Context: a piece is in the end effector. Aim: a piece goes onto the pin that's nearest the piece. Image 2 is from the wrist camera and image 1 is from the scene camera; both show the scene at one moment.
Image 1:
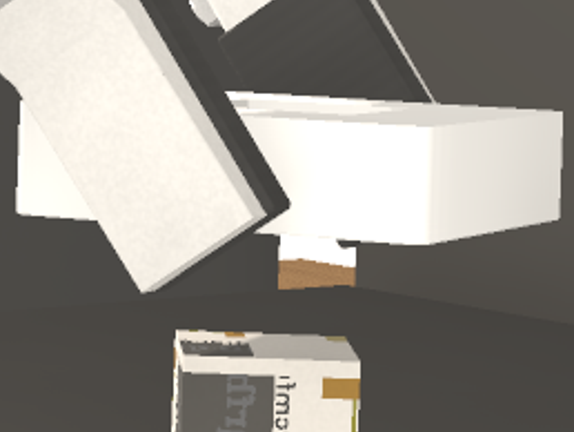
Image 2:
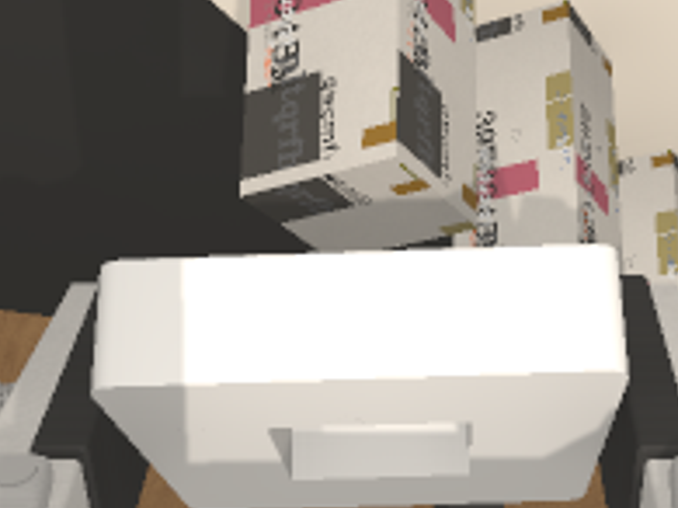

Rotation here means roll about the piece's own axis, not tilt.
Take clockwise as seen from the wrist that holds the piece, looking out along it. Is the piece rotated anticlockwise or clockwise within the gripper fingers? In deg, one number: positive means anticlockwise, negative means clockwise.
2
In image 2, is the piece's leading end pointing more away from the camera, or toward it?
away
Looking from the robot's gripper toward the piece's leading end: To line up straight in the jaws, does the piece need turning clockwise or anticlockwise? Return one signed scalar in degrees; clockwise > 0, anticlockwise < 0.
2
